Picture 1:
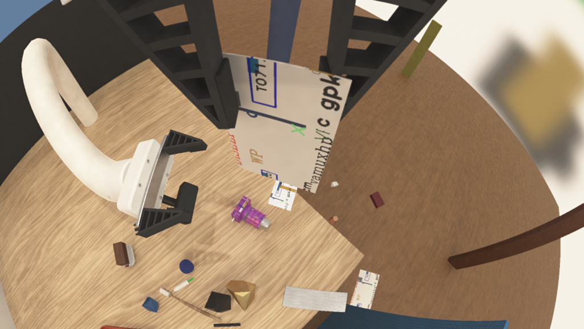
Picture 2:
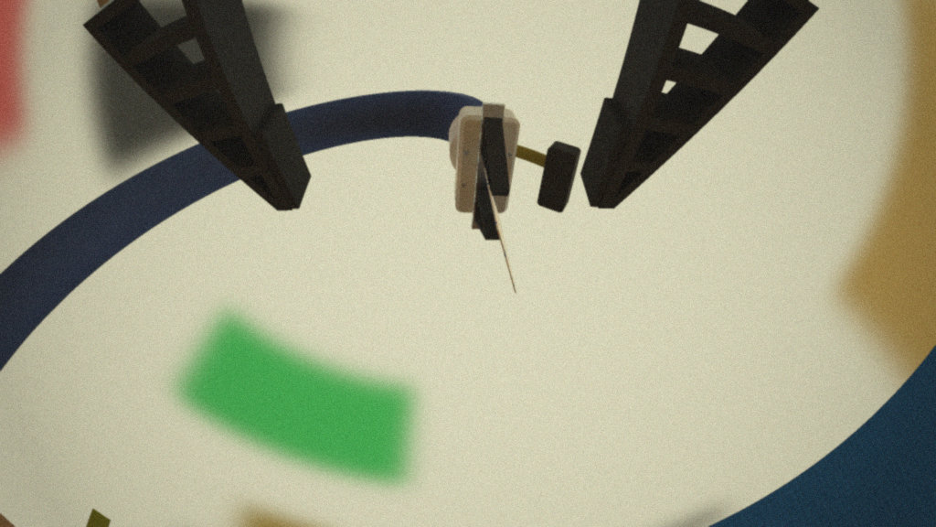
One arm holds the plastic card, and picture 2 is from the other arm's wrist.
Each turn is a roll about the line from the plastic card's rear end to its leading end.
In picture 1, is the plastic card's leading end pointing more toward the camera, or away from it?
Away
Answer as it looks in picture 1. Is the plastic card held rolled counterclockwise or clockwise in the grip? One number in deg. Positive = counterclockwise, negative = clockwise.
-20
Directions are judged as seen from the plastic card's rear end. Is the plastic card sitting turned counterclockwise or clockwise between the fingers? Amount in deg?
20° clockwise
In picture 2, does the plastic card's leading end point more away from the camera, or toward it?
Toward
